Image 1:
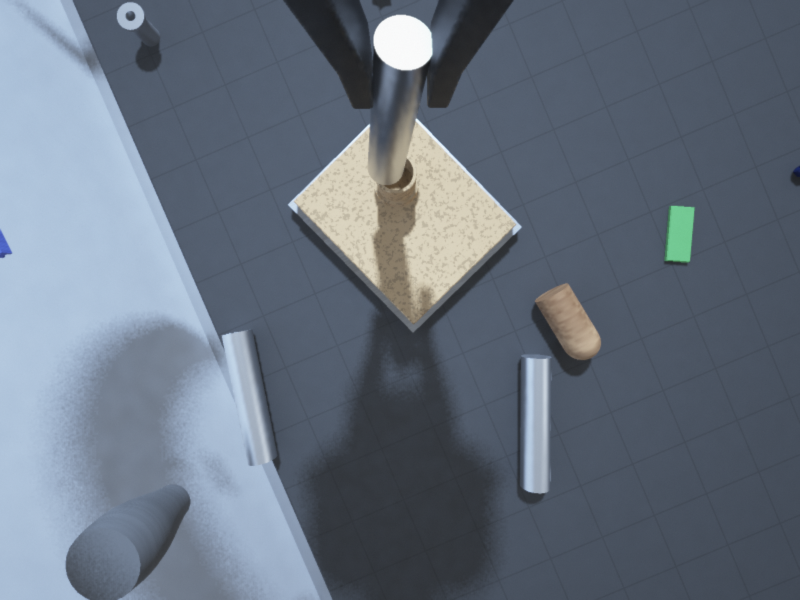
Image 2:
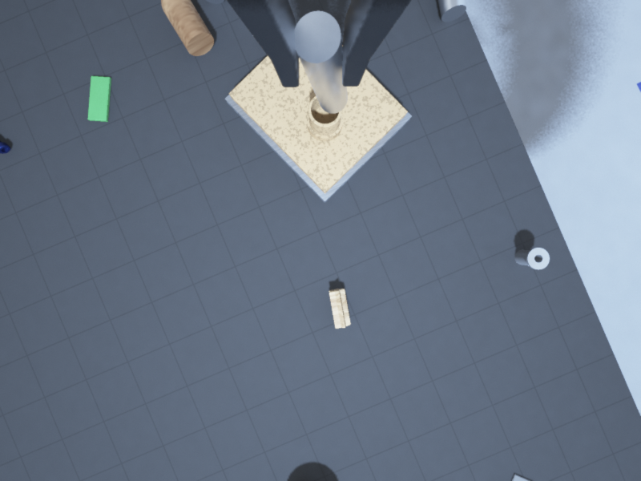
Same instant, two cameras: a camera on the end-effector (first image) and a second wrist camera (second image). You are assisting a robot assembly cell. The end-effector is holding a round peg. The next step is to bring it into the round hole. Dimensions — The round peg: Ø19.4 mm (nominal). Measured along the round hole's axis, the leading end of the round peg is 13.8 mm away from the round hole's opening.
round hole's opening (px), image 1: (395, 172)
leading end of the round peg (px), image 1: (385, 168)
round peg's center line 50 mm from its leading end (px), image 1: (393, 111)
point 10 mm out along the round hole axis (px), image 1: (395, 166)
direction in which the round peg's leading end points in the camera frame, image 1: [-0.10, 0.14, 0.98]
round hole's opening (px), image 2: (325, 109)
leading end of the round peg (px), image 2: (333, 98)
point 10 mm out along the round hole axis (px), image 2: (325, 103)
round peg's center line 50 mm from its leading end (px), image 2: (325, 71)
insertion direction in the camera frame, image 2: [0.01, 0.00, 1.00]
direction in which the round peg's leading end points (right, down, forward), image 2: [0.11, -0.15, 0.98]
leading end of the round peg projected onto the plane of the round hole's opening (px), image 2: (332, 107)
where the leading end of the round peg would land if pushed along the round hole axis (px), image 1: (386, 175)
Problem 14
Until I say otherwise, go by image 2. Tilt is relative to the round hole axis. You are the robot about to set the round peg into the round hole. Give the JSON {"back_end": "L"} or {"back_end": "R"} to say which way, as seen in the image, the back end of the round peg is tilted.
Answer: {"back_end": "L"}
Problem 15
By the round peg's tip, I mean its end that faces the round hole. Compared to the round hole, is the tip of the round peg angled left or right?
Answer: Right.
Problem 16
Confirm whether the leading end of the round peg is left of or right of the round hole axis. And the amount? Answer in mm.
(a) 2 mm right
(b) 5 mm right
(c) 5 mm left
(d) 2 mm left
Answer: b
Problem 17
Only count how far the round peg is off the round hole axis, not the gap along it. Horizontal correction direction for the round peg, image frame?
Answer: left
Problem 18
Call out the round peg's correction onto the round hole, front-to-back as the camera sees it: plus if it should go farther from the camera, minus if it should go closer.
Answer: -2 mm
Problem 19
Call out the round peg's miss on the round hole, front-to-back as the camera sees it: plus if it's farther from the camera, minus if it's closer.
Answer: +2 mm
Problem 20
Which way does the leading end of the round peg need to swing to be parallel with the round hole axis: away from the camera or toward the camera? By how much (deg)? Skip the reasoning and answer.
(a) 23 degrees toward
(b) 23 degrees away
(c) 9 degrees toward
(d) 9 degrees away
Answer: c
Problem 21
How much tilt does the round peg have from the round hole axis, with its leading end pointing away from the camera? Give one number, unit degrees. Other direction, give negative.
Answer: +9
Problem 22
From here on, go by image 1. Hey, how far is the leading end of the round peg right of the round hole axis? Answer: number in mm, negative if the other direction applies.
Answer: -5
